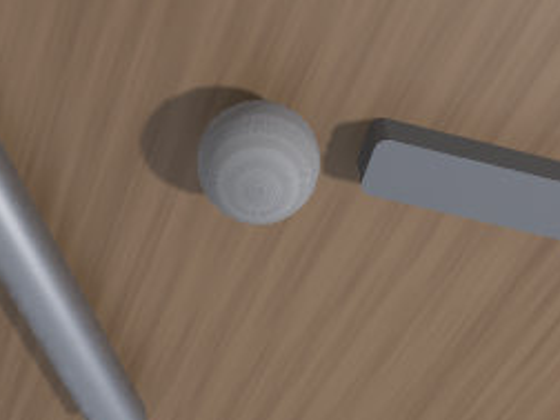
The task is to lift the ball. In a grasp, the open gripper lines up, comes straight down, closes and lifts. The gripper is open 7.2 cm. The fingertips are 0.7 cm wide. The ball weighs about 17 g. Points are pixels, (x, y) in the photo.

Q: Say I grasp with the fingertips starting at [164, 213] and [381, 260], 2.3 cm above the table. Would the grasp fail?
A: Yes
